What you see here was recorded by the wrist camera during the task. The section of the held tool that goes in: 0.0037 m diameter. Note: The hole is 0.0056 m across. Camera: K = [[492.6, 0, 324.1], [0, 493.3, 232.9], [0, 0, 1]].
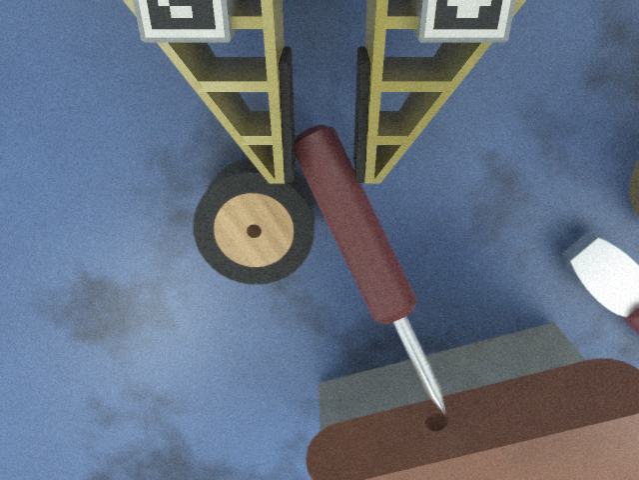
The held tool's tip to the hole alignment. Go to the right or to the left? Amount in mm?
2.6 mm left

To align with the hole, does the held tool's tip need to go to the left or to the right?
Left

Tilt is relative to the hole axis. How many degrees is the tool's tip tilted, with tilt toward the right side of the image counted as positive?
11°

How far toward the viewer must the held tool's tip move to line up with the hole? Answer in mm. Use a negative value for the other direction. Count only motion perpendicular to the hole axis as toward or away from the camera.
-1.0

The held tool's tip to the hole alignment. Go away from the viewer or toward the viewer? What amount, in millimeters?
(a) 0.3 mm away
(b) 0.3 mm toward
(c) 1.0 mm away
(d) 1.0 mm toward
c

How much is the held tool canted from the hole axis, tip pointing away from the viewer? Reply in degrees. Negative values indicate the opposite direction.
-23

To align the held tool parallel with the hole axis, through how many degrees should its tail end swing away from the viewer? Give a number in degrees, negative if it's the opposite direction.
-23

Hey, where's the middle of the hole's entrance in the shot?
(436, 422)

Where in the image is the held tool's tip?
(445, 413)

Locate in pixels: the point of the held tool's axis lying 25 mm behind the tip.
(400, 320)

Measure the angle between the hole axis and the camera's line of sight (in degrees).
45

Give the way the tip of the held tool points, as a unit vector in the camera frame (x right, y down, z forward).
[0.43, 0.90, -0.04]

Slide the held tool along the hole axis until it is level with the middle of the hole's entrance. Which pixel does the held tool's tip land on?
(447, 423)

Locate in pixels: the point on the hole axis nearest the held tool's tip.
(433, 412)
